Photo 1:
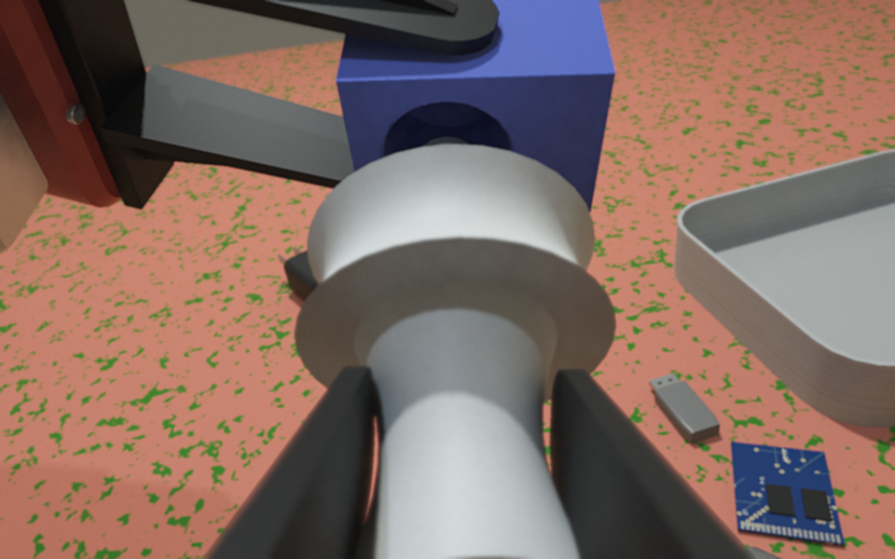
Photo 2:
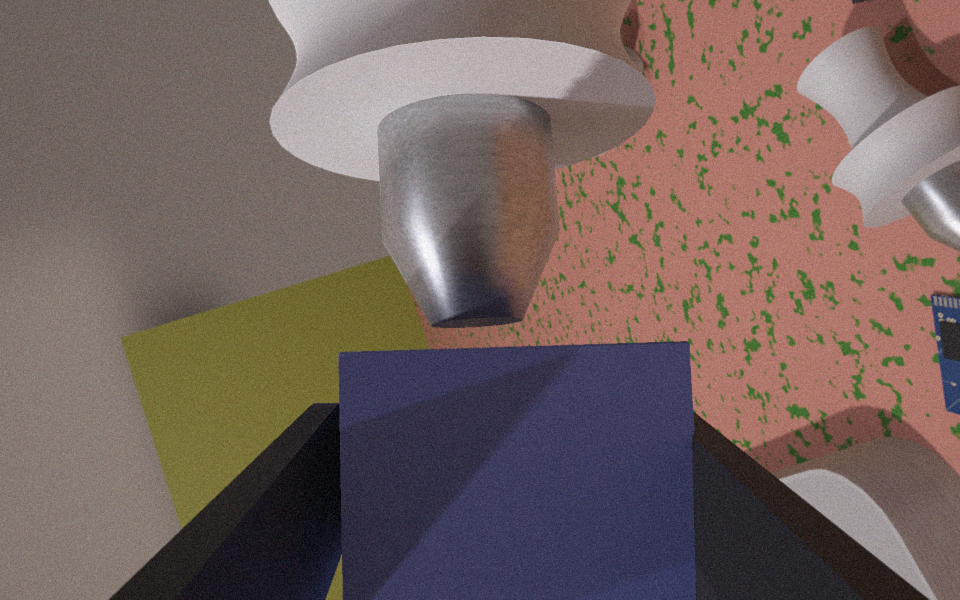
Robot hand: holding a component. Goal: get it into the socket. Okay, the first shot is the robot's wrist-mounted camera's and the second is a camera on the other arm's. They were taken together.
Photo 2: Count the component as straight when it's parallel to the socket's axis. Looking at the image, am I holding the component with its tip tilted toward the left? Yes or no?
No
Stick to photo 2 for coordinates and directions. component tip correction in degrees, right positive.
-2
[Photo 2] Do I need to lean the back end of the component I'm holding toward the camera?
Yes.
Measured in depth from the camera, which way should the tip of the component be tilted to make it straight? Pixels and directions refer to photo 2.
Away from the camera
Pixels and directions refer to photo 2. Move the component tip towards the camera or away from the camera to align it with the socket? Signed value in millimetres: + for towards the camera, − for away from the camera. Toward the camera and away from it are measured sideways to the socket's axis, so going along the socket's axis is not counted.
-0.3
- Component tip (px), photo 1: (446, 160)
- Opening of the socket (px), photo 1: (447, 156)
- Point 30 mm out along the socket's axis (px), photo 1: (444, 273)
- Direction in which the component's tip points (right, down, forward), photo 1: [-0.03, -0.77, 0.64]
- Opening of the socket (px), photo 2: (493, 349)
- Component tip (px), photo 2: (477, 322)
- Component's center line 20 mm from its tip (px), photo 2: (466, 169)
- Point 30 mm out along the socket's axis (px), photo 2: (485, 116)
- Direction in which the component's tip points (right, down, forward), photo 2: [0.07, 0.99, -0.13]
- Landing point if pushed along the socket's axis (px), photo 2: (477, 349)
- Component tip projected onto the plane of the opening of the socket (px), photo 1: (446, 149)
